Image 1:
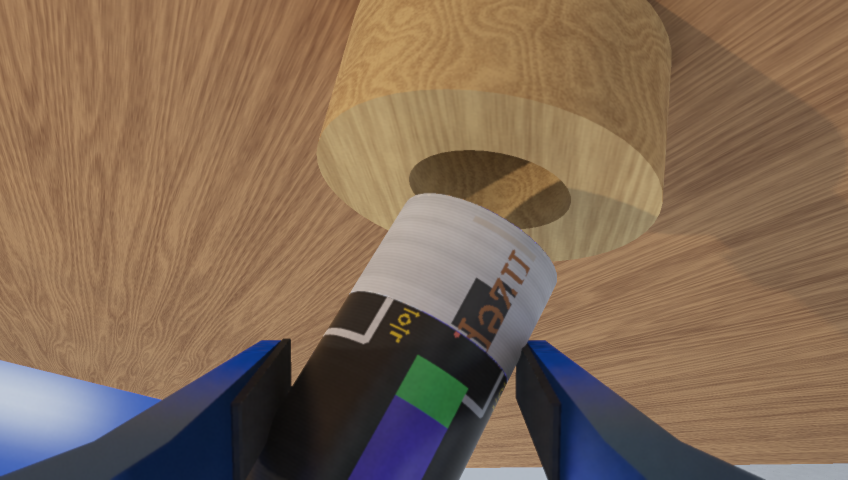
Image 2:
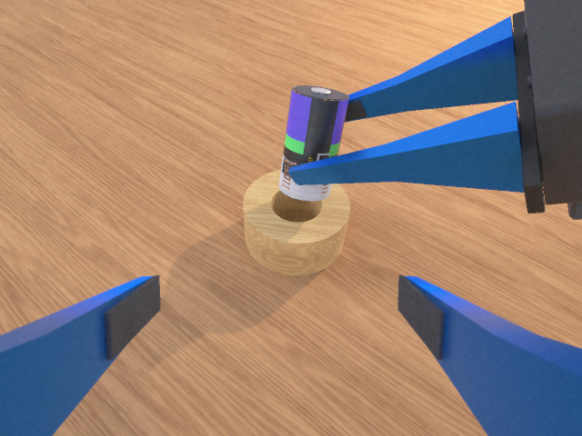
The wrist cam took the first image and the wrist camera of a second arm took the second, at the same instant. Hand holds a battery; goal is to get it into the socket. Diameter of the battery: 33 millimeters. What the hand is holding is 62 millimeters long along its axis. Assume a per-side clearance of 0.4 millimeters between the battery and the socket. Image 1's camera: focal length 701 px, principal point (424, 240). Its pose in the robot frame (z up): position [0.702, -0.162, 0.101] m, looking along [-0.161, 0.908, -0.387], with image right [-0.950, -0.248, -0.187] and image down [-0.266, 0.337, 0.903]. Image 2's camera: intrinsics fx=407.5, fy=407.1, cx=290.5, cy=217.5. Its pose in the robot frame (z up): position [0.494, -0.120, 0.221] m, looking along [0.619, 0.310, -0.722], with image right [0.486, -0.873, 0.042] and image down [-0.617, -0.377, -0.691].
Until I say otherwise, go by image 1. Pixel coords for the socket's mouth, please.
(488, 193)

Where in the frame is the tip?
(479, 245)

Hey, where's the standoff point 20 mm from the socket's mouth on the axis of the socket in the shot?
(473, 282)

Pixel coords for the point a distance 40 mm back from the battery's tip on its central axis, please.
(376, 430)

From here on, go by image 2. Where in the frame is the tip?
(304, 189)

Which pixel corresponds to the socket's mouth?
(296, 203)

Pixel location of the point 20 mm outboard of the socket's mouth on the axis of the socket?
(298, 180)

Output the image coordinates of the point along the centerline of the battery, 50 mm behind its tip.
(317, 111)

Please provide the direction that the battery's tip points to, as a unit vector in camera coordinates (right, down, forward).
[-0.13, 0.86, 0.48]

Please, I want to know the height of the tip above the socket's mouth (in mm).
13.7 mm

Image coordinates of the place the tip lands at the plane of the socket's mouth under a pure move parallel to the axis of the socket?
(303, 204)

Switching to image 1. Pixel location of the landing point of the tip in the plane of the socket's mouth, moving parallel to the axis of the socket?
(489, 183)

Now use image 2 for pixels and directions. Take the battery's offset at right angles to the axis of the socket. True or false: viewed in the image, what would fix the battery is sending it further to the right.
False

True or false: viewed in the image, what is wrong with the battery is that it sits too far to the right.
True

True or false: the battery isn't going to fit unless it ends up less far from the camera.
False

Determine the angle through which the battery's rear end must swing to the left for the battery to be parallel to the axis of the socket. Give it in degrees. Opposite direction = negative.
4

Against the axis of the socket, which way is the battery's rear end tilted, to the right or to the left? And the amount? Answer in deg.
Right, 4°

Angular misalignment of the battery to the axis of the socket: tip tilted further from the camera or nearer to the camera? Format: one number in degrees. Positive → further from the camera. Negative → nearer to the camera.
-17

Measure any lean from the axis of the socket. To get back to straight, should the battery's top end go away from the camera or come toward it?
Toward
